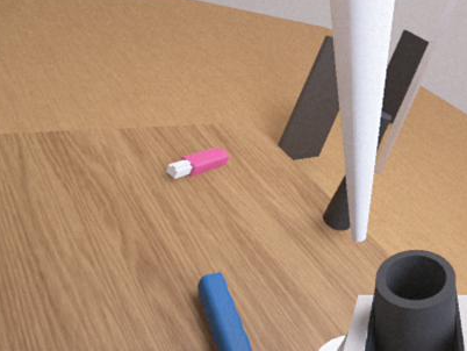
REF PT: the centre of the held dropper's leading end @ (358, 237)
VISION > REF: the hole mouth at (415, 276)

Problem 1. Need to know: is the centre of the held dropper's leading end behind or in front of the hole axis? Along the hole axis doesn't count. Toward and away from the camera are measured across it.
In front
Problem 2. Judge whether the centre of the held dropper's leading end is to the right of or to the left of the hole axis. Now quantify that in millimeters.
Left, 9.8 mm
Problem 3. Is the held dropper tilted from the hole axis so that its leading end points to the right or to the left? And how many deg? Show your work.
Leading end at (358, 237)
30 mm back along its center line: (361, 24)
If it were straight, that would be at (360, 24)
The difference has a component of 1.0 px to the right
At about 7.44 px/mm, that's 1.0 / 7.44 = 0.1 mm
Its tail end leans asin(0.1 / 30) = 0° that way
Answer: 0 degrees
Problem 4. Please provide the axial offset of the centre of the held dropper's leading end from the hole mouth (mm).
28.6 mm
